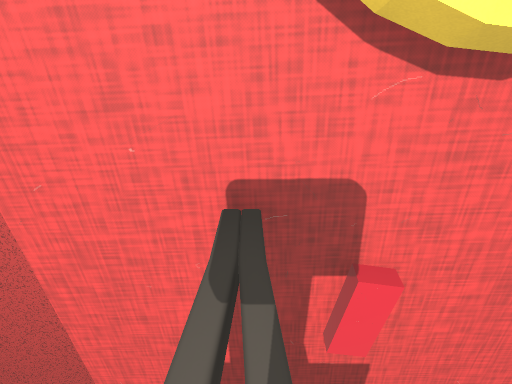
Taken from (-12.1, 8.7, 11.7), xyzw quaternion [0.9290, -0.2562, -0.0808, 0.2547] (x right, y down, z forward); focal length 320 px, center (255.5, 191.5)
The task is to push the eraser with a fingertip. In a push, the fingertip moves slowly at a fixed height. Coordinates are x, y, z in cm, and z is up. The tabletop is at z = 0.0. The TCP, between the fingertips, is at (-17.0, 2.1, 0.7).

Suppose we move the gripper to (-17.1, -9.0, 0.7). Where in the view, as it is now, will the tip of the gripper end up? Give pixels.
(343, 357)

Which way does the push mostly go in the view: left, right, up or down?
down

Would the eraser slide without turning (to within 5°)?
No.
